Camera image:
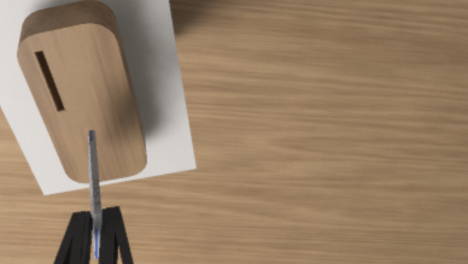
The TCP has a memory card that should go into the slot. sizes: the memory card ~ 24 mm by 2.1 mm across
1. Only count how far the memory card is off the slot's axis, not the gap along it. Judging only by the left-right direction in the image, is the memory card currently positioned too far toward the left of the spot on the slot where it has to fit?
No
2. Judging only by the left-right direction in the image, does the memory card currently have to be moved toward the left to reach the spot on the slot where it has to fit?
Yes
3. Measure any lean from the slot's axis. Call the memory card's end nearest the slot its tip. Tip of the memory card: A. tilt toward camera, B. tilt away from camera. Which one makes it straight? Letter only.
B
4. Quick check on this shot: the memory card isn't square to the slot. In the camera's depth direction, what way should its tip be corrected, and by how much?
Away from the camera, 3.2°
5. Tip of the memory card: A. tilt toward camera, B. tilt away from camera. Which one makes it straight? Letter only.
B
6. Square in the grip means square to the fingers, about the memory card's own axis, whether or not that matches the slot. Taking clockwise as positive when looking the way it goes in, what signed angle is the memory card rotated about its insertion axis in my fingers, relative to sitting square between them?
14.3°
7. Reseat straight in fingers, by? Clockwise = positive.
-14.3°
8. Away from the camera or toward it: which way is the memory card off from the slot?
away
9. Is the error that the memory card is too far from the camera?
Yes
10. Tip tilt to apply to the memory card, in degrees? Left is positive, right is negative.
-3.2°
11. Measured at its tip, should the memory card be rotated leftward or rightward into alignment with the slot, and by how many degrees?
Rightward, 3.2°
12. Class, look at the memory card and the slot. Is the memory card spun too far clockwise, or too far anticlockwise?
clockwise
